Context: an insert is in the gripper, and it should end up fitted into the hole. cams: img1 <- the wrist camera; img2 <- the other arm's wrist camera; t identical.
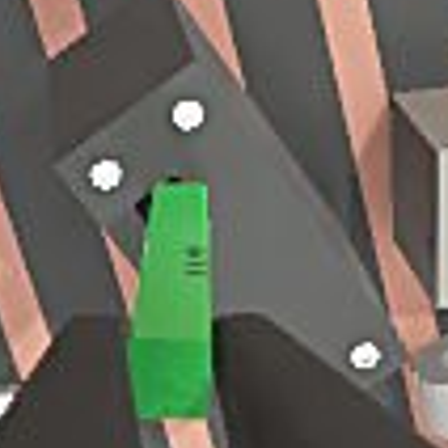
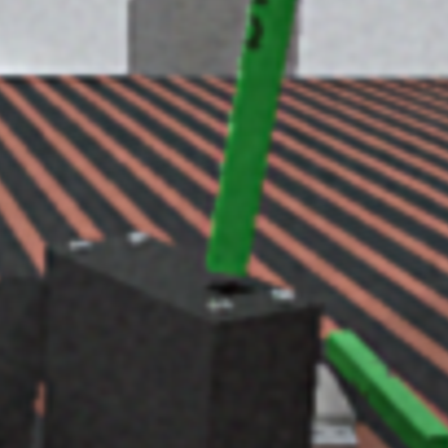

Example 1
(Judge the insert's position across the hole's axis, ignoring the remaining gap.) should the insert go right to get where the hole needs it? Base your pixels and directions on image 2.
yes
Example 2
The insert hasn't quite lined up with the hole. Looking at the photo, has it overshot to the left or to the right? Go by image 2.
It has overshot to the left.
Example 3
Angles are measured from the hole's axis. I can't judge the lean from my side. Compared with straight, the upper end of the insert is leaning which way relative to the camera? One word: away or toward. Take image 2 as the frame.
toward
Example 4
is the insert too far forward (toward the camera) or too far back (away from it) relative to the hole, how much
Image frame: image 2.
too far forward, 2 mm
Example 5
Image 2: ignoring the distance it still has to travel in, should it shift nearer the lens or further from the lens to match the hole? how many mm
further from the lens, 2 mm
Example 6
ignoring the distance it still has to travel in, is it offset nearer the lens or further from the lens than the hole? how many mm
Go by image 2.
nearer the lens, 2 mm
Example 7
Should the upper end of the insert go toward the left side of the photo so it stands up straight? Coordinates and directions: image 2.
Yes
